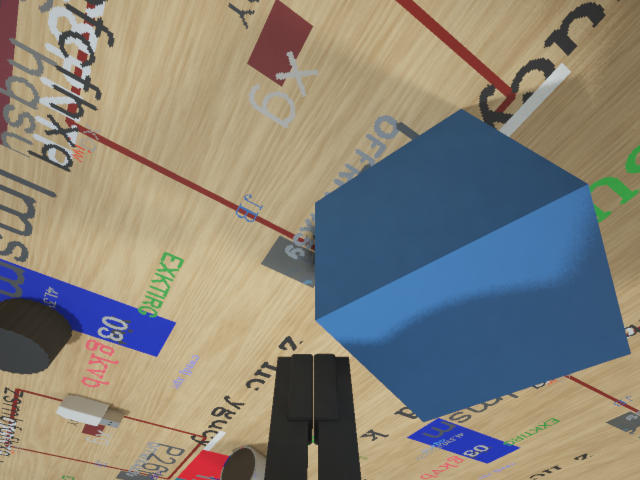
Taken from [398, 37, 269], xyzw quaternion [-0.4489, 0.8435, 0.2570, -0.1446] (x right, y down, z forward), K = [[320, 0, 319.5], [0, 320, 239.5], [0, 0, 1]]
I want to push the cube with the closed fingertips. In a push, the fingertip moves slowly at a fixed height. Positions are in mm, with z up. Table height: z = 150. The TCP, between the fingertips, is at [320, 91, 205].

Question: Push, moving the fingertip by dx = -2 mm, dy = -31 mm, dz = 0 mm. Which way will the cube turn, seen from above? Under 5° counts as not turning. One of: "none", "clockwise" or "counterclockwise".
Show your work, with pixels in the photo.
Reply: The push goes from [313, 367] to [397, 335].
In the photo, it goes mostly right.
The center of mass is at [442, 263]. Projected to the push's height, it's at [468, 312].
The push's line passes through the center of mass.
Pushing right, through the center of mass, slides it with almost no turn.
Answer: none

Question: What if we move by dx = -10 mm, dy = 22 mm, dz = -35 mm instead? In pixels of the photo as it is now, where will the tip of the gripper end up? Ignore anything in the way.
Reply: [286, 326]

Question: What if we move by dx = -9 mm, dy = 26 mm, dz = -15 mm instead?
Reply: [273, 367]

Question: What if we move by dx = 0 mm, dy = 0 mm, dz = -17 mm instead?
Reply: [313, 327]

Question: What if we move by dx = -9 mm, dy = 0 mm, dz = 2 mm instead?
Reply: [327, 384]

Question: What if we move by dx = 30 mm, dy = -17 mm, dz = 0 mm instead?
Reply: [304, 292]
